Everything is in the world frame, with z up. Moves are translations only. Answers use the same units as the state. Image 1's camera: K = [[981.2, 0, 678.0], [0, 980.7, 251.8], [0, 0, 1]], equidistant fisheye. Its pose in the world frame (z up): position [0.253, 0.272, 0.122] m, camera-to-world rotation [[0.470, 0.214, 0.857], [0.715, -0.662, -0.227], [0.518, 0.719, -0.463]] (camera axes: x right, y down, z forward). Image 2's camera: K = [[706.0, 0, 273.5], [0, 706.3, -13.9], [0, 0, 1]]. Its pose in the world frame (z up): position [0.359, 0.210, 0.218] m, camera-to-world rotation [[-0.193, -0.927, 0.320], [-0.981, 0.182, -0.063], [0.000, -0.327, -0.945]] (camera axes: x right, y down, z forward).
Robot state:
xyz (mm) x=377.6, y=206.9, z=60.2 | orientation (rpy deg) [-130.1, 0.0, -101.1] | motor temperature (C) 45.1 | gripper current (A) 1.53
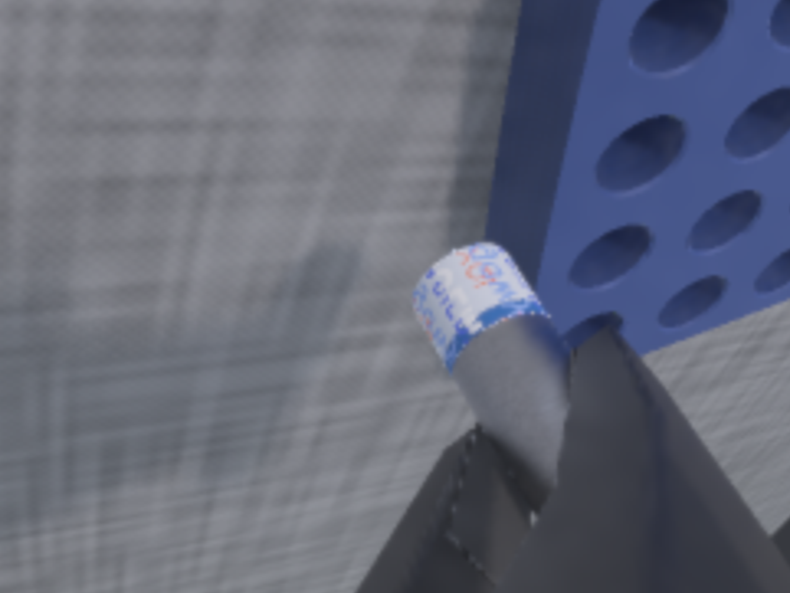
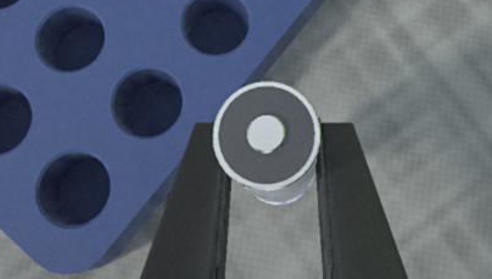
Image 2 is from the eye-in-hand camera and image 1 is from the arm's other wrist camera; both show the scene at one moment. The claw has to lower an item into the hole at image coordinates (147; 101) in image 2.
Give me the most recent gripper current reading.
1.53 A
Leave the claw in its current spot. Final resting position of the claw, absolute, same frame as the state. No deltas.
x=377.6, y=206.9, z=60.2
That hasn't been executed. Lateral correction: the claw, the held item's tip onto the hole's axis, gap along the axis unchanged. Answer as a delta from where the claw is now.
x=24.9, y=31.9, z=0.0
